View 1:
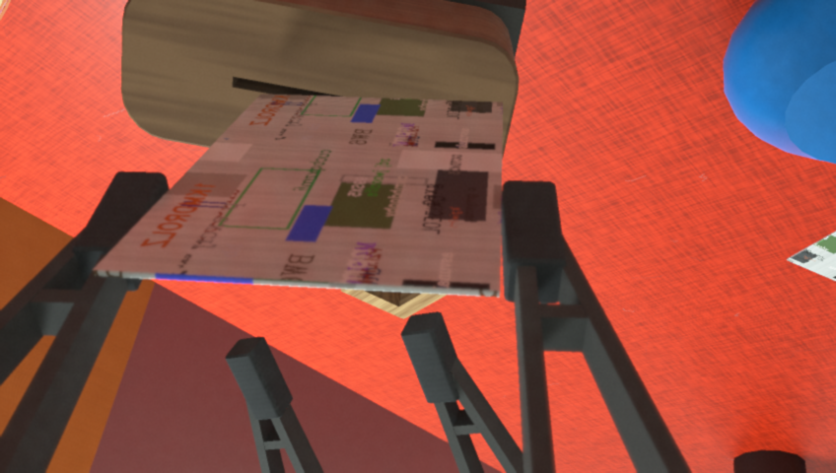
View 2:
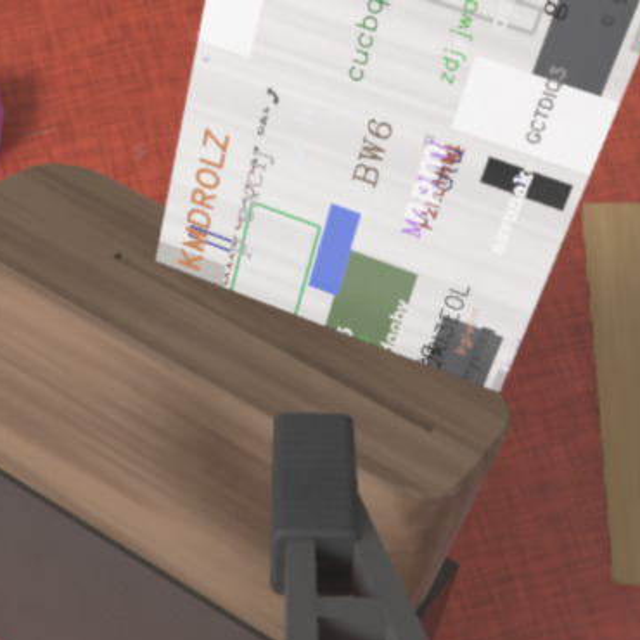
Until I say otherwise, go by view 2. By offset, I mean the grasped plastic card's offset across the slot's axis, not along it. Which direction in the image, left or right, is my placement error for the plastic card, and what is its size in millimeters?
Right, 6.9 mm

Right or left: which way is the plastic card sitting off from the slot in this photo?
right

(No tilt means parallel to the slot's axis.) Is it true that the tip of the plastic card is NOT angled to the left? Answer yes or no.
yes

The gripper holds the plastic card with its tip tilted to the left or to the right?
The tip is tilted to the right.

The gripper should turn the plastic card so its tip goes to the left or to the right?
So the tip goes to the left.

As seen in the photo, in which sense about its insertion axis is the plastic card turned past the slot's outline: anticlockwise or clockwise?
anticlockwise

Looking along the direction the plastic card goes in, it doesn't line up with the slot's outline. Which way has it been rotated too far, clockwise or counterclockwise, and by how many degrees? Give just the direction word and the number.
counterclockwise 9.4

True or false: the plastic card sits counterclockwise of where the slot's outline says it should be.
True.
